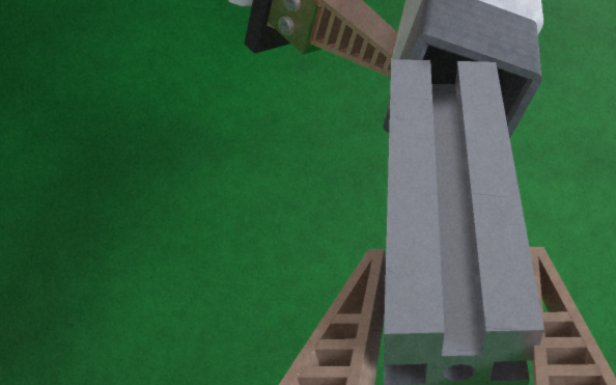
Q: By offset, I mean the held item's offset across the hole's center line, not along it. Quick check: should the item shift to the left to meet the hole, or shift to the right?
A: It should shift to the right.

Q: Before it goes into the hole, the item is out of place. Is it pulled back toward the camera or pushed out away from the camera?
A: Pulled back

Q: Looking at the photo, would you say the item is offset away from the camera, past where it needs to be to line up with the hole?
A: No

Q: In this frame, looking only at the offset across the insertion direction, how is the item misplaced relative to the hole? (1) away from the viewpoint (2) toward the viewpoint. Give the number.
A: 2

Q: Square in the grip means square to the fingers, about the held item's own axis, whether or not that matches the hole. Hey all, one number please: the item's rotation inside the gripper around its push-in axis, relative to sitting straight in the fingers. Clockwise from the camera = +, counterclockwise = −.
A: 7.5°

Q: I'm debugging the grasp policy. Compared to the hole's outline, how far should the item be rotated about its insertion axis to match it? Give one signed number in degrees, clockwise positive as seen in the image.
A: 16.2°

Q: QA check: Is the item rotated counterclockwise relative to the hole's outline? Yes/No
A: Yes

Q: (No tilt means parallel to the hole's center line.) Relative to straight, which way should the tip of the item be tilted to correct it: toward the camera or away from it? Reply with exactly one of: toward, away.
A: away

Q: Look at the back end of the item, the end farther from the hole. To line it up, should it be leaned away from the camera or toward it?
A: Toward it

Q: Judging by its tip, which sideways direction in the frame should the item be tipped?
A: Right

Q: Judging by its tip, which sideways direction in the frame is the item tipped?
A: Left
